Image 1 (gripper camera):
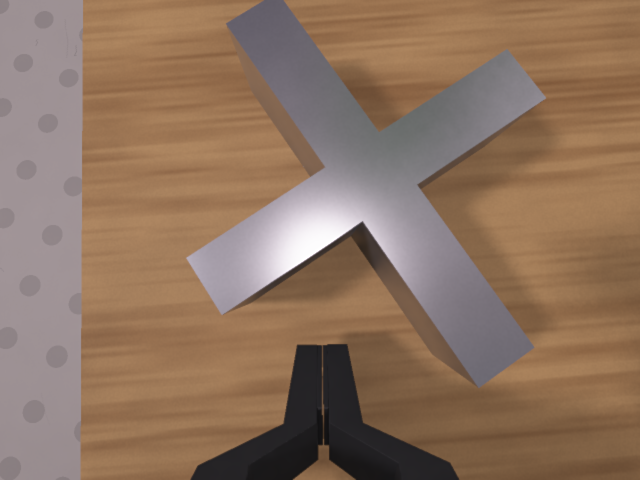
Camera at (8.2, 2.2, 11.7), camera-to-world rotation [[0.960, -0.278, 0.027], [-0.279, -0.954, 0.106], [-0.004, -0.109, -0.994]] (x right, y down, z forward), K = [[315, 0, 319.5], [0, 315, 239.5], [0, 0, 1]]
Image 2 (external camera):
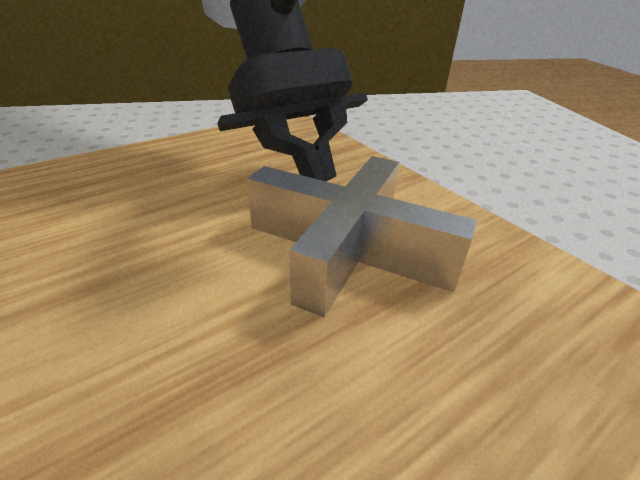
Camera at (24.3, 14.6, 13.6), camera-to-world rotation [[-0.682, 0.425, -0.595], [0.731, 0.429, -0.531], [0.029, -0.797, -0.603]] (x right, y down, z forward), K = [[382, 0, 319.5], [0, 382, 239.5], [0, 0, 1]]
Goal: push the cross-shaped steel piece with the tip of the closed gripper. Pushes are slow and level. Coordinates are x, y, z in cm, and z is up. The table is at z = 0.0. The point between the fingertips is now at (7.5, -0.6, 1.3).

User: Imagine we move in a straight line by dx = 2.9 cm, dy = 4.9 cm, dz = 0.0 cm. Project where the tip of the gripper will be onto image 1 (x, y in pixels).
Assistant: (362, 195)

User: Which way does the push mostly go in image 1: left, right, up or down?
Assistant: up

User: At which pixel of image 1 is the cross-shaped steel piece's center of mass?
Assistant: (362, 192)

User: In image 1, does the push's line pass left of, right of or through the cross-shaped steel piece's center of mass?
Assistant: Through it

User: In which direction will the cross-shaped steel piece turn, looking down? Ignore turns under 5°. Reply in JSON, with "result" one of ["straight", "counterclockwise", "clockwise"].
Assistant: {"result": "straight"}
